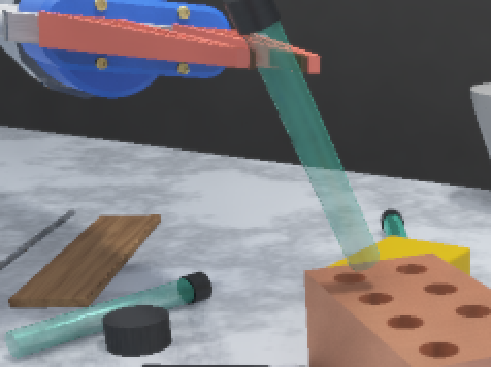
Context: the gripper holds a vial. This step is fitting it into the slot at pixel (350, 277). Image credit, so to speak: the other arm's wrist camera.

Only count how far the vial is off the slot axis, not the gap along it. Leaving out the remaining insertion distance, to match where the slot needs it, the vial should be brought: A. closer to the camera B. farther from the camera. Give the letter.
B

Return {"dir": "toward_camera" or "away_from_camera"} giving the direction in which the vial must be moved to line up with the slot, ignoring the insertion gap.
{"dir": "away_from_camera"}

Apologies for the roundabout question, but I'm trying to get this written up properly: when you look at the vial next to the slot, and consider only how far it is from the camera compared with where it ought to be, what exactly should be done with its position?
Move it farther from the camera

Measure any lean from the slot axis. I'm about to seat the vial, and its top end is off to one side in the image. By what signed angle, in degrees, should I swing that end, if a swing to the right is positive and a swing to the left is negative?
20°

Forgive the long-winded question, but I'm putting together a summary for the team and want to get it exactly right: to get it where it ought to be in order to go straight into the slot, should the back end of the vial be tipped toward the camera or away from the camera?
Away

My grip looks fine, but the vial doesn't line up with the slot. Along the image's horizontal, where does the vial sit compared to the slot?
To the right of it.

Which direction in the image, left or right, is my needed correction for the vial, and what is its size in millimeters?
Left, 5.9 mm
